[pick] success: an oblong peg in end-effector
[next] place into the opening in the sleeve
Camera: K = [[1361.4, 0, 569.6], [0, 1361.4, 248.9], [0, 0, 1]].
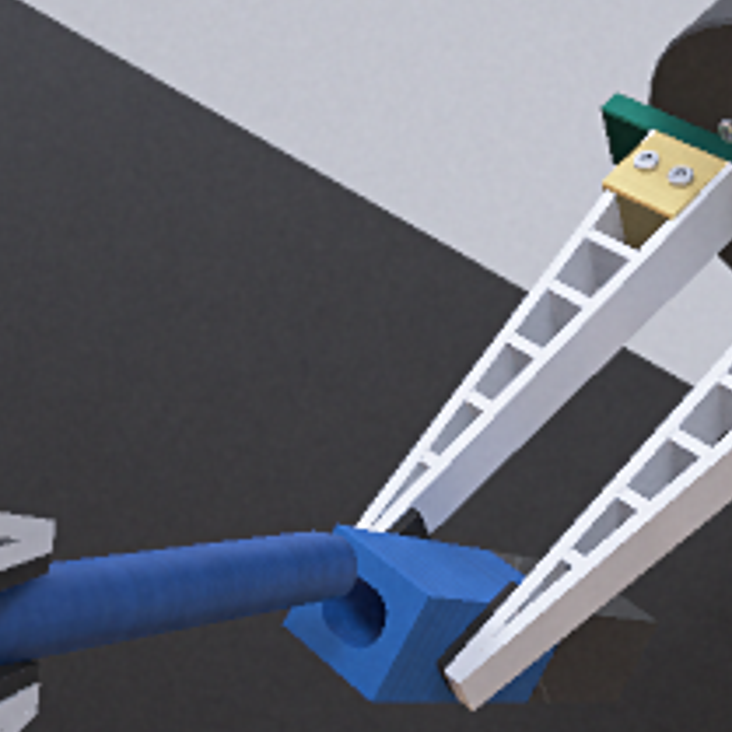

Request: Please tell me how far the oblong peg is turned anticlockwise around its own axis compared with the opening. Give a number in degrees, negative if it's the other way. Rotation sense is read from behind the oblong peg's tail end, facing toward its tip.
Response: 23
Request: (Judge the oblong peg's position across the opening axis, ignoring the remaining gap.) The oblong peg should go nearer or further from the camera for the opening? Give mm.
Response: Further, 3.4 mm.
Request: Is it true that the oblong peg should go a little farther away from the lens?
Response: Yes
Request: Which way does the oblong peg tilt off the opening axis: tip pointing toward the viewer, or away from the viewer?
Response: away
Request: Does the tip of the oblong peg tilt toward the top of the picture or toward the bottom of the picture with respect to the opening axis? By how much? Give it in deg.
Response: up, 10°
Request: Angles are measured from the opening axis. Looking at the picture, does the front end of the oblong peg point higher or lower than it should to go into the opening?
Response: higher
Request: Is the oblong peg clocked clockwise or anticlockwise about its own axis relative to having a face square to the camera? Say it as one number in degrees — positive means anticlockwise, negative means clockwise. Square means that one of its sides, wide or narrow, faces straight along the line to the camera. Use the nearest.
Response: -14
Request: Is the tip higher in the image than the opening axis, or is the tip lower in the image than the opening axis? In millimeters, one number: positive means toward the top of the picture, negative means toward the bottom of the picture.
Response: 5.6
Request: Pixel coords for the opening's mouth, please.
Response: [353, 610]
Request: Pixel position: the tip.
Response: [323, 564]
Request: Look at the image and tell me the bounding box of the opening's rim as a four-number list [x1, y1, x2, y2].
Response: [322, 573, 386, 648]
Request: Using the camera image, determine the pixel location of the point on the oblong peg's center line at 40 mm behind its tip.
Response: [94, 601]
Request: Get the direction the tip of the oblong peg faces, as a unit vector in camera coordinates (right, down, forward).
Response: [0.46, 0.11, 0.88]
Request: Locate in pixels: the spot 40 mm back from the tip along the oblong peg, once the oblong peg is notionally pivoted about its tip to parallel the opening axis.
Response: [91, 533]
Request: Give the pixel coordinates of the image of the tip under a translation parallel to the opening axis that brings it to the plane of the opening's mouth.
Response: [378, 571]
